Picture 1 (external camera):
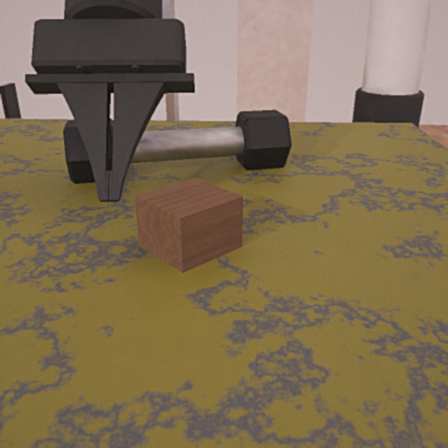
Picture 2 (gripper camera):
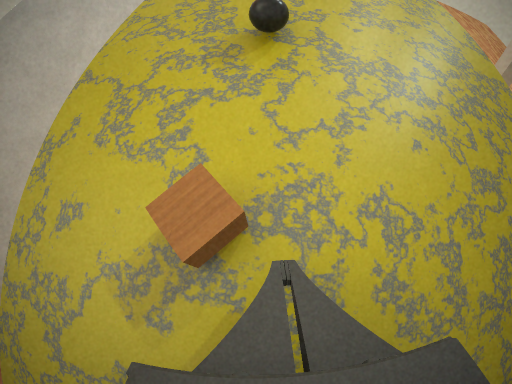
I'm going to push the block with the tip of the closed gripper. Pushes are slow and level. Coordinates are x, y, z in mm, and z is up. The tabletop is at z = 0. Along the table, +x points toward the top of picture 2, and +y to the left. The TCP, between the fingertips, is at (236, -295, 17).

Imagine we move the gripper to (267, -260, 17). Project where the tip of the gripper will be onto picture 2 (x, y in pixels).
(221, 211)

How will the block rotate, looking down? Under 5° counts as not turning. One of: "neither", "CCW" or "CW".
CCW
